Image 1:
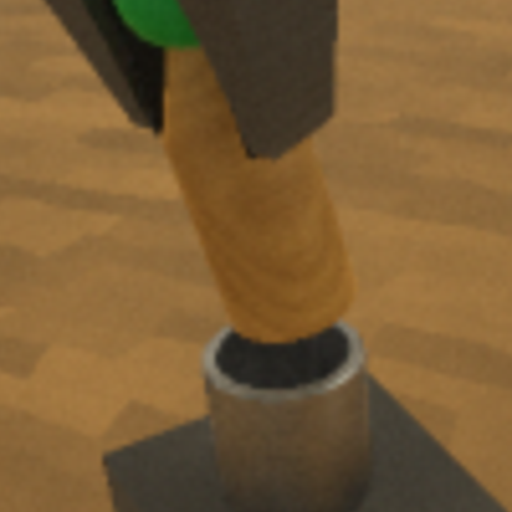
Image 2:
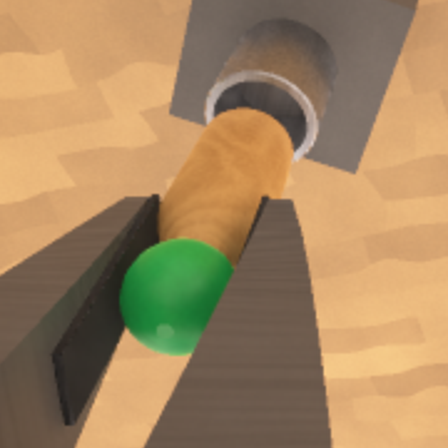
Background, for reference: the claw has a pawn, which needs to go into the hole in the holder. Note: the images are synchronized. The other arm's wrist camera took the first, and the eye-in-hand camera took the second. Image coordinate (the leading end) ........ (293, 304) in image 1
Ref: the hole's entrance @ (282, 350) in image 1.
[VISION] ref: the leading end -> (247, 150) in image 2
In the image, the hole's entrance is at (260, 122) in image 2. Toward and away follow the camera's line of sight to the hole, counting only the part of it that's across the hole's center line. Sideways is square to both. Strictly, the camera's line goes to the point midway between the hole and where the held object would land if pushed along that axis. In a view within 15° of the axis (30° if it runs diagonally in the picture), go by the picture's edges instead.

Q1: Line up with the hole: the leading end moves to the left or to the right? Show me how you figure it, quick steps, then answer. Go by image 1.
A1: Leading end at (293, 304), hole at (282, 350)
Gap along the axis ≈ 6.2 mm
Pushed straight in, it lands at (298, 346)
Its miss has a component of 15.9 px to the right
Scale that way ≈ 8.15 px/mm
Offset = 15.9 / 8.15 = 2.0 mm
Answer: left
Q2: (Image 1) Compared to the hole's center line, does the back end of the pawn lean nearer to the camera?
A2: yes
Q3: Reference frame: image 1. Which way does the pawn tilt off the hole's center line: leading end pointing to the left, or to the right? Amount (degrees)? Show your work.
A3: Leading end at (293, 304)
20 mm back along its center line: (247, 166)
If it were straight, that would be at (278, 156)
The difference has a component of 32.2 px to the left
At about 8.97 px/mm, that's 32.2 / 8.97 = 3.6 mm
Its back end leans asin(3.6 / 20) = 10° that way, so its leading end points to the right
Answer: 10° right
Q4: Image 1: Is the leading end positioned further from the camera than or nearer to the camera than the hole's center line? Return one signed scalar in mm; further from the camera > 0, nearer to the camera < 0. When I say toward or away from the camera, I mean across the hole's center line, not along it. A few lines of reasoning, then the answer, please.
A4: Image 1: leading end at (293, 304), hole at (282, 350)
Image 2: leading end at (247, 150), hole at (260, 122)
Let g be the gap along the axis, d the offset away from image 1's camera, and s the offset to the right in image 1
s ≈ 2.0 mm
In image 1 it looks 5.5 mm out along the axis: 0.83 g + 0.55 d = 5.5
In image 2 it looks 0.0 mm across the axis (right is positive): 0.96 d - 0.28 s = 0.0
Solving: g = 6.2 mm, d = 0.6 mm
Answer: +0.6
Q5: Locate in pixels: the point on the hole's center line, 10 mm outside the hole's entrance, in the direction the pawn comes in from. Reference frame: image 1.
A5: (275, 281)
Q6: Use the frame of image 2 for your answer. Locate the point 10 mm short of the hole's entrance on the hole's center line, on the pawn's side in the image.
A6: (245, 154)
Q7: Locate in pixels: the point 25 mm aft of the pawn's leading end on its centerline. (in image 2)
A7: (214, 222)
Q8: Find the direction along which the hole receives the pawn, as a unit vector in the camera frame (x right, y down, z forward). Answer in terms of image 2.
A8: [0.08, -0.54, 0.84]
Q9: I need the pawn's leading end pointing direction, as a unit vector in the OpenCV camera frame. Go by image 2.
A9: [0.00, -0.39, 0.92]
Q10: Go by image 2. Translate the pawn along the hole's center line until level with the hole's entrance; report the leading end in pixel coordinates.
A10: (256, 130)
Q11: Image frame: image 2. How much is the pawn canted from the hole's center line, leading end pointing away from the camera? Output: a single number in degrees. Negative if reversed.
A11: +11
